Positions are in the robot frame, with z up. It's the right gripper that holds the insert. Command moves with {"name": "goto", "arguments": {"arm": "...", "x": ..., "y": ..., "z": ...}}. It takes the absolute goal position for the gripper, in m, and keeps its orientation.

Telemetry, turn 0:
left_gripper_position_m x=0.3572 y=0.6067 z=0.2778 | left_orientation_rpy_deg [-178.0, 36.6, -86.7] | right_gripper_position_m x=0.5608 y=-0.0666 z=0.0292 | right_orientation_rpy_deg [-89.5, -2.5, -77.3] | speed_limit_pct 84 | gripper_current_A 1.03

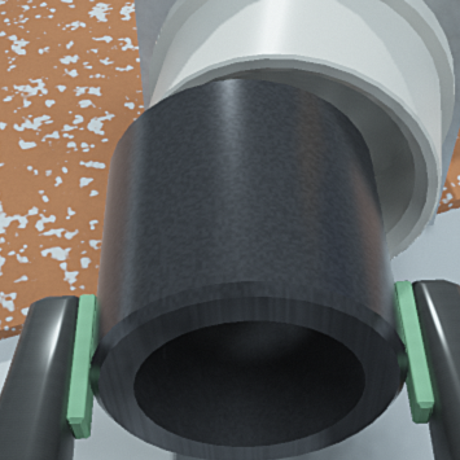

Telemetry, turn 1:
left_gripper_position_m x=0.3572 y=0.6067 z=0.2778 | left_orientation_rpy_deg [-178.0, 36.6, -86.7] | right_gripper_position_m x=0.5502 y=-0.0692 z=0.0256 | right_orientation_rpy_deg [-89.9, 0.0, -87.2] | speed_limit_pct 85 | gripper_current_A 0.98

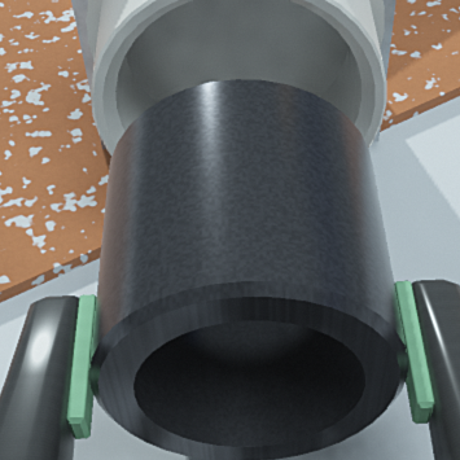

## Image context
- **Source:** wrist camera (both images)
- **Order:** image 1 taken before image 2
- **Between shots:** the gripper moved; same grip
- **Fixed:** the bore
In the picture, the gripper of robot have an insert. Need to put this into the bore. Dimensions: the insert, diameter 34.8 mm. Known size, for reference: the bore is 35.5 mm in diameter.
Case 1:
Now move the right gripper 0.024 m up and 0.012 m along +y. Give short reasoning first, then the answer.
Now at x=0.5502 y=-0.0692 z=0.0256
Move by x=0.0000 y=0.0120 z=0.0240
x: 0.5502 + 0.0000 = 0.5502
y: -0.0692 + 0.0120 = -0.0572
z: 0.0256 + 0.0240 = 0.0496
Answer: {"name": "goto", "arguments": {"arm": "right", "x": 0.5502, "y": -0.0572, "z": 0.0496}}
